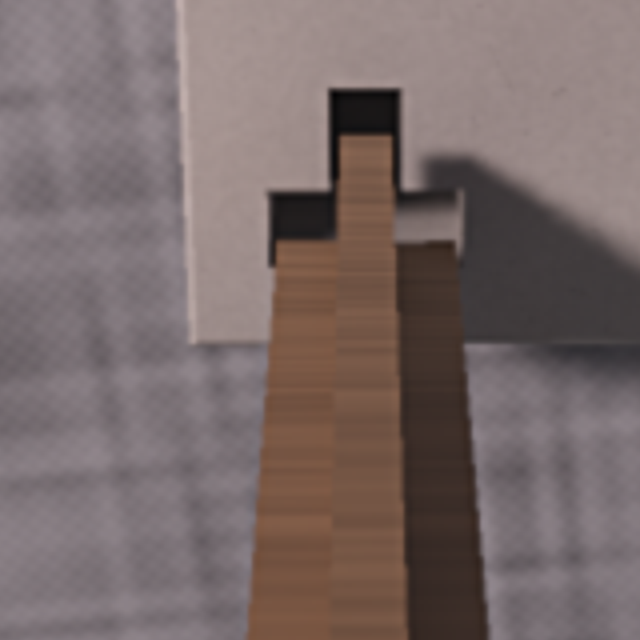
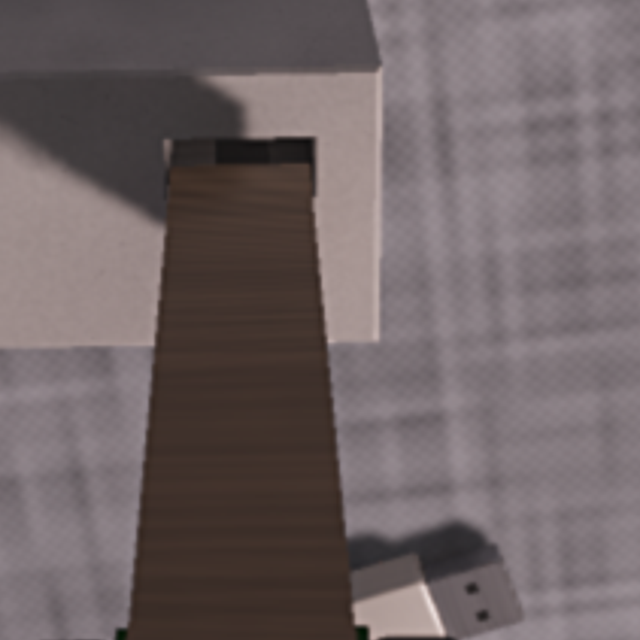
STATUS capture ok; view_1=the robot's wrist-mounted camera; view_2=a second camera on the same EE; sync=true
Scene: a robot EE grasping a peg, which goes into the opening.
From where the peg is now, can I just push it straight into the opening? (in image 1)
Yes. It's lined up and straight, so slide it straight in.
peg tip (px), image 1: [366, 218]
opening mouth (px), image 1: [365, 179]
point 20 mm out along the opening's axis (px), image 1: [366, 290]
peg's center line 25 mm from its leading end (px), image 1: [366, 372]
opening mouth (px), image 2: [241, 207]
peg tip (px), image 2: [241, 228]
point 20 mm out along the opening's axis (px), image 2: [242, 290]
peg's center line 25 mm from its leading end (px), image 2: [242, 342]
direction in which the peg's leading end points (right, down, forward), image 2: [0.00, -0.37, 0.93]
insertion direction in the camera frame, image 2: [0.00, -0.37, 0.93]
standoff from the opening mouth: 6.4 mm
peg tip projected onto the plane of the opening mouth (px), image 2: [241, 203]
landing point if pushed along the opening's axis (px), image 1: [365, 184]

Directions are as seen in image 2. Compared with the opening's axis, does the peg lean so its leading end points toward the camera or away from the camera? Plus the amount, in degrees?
0 degrees
